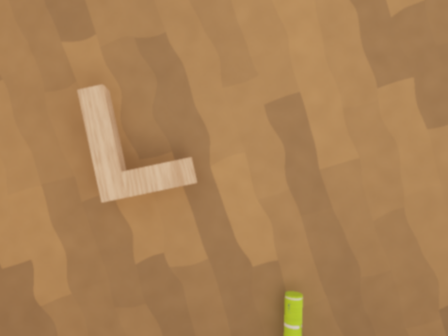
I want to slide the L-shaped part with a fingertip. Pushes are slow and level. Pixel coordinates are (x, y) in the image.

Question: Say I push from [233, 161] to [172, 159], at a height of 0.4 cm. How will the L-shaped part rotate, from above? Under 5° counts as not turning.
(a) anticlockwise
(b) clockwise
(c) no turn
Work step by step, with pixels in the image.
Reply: In the image, it goes mostly left.
The center of mass is at [126, 157].
The push's line passes through the center of mass.
Pushing left, through the center of mass, slides it with almost no turn.
Answer: c
